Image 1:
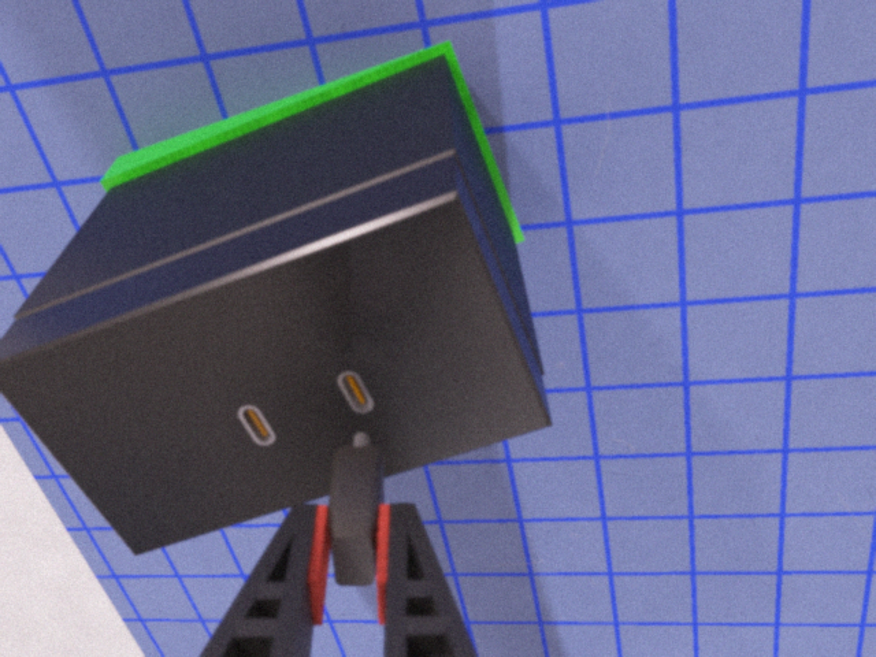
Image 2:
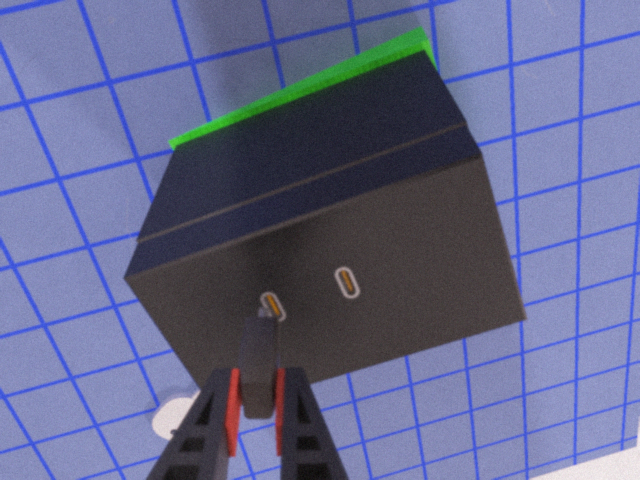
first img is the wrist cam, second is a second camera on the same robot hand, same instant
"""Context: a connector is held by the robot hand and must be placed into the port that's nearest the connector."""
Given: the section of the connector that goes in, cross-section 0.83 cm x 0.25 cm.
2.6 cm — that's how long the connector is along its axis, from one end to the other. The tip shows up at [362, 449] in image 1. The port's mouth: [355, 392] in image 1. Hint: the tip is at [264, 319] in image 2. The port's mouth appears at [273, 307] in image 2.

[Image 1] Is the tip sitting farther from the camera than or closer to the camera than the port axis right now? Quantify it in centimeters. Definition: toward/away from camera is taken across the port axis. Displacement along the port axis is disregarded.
0.45 cm farther
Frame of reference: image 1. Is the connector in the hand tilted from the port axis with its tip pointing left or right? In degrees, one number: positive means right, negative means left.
0.0
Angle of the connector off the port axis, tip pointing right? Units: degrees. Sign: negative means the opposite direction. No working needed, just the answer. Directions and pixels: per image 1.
0.0
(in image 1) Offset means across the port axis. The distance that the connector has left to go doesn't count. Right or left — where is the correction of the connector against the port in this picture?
Left
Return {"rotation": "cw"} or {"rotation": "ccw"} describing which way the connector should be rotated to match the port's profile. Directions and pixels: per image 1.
{"rotation": "ccw"}
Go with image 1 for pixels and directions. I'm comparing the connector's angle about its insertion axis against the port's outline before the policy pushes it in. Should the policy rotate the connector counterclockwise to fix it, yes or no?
Yes.
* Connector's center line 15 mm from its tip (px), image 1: [357, 509]
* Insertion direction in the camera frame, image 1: [-0.02, -0.53, 0.85]
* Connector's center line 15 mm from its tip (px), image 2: [260, 362]
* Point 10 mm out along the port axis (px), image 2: [271, 332]
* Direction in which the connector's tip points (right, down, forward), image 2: [-0.02, -0.53, 0.85]
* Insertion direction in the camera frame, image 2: [-0.02, -0.53, 0.85]
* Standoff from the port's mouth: 1.09 cm
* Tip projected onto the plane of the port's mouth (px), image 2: [266, 292]
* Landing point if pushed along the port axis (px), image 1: [365, 412]
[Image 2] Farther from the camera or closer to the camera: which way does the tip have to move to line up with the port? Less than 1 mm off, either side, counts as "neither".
Farther
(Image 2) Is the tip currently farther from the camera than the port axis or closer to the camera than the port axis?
Closer
